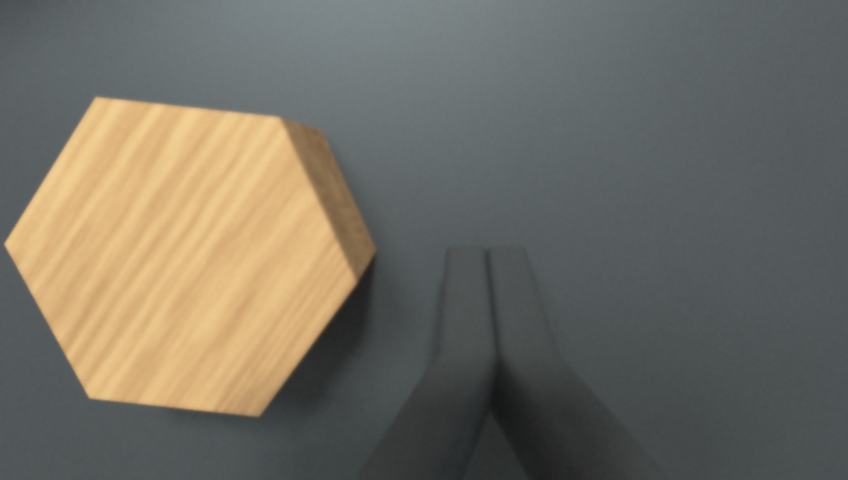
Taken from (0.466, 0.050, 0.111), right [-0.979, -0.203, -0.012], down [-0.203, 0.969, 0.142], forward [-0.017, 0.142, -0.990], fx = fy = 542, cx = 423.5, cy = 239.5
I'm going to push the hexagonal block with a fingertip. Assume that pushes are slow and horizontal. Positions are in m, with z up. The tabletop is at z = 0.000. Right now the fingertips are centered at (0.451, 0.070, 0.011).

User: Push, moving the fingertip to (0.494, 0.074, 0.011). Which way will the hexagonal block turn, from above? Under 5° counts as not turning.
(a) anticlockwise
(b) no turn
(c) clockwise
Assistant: b

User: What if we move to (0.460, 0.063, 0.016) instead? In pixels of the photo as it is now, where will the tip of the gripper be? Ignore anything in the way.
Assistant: (443, 242)
